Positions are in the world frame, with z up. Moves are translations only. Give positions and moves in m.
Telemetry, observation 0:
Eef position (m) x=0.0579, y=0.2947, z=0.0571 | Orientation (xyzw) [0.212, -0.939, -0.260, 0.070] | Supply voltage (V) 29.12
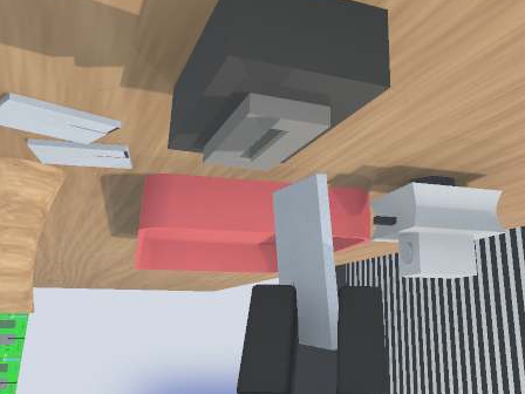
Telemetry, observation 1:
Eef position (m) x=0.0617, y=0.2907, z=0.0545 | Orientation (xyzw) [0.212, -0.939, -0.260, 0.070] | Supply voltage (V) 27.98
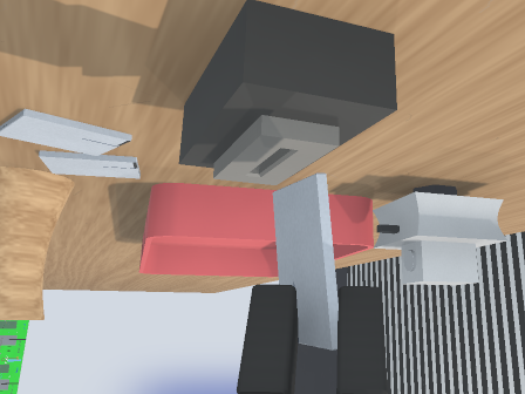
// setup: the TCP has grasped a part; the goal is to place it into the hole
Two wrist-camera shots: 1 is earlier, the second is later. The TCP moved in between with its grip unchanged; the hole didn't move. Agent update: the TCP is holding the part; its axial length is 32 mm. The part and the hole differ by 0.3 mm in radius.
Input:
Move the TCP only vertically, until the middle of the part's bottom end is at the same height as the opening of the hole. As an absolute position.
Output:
x=0.0617, y=0.2907, z=0.0467
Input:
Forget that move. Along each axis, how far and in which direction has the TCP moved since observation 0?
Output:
x=0.0038, y=-0.0040, z=-0.0026
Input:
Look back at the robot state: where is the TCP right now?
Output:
x=0.0617, y=0.2907, z=0.0545
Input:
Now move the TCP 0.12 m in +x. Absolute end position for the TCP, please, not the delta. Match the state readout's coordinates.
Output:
x=0.1817, y=0.2907, z=0.0545
